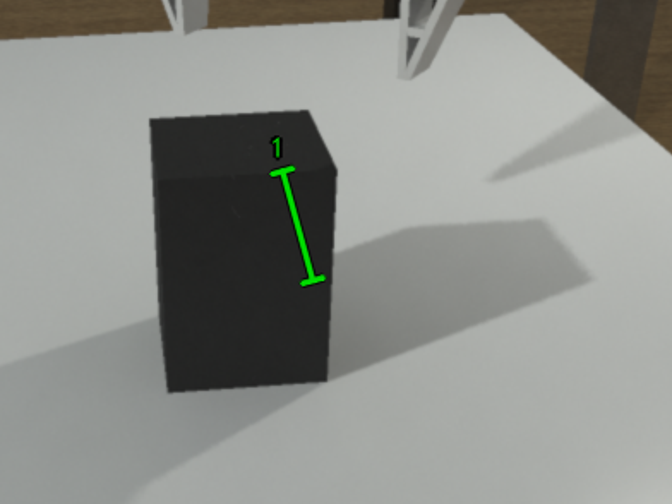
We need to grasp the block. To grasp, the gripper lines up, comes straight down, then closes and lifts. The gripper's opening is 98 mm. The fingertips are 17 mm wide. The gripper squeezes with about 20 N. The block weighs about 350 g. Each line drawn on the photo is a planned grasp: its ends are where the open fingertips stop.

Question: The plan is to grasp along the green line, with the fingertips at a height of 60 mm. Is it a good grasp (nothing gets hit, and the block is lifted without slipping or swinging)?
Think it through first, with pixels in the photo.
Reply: Open fingertips: [282, 171] and [312, 280]
Way in: clear.
The fingers overlap it by 36 mm from their tips.
Width at the pads: 60 mm
Once gripped, the pads press on it head-on.
Weight: about 350 g
Center of mass: [238, 250], 26 mm horizontally from the middle of where it's gripped
The pads can hold that.
Answer: Yes
